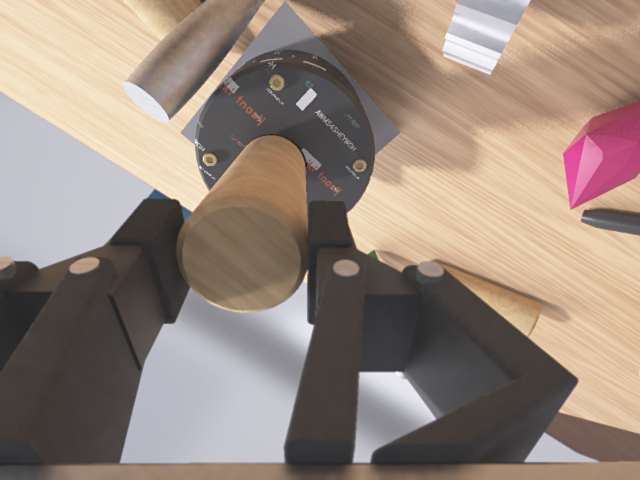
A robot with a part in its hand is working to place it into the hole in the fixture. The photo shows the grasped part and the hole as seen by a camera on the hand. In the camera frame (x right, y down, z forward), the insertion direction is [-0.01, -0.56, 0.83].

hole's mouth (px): [273, 167]
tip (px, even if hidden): [272, 168]
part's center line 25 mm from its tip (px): [268, 181]
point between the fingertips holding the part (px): [249, 240]
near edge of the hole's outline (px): [281, 135]
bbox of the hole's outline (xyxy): [240, 134, 306, 197]
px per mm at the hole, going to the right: 2.1
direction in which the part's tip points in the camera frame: [-0.05, -0.41, 0.91]
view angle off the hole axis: 23°
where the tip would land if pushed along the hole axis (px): [273, 165]
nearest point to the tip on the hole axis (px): [272, 170]
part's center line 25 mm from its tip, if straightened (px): [266, 191]

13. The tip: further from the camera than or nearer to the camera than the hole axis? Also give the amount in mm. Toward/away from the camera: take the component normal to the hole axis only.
1.0 mm nearer

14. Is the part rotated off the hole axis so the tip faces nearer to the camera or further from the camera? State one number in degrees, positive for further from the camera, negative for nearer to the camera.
10

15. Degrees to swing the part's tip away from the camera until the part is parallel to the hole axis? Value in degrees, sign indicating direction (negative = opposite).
-10
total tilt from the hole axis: 10°
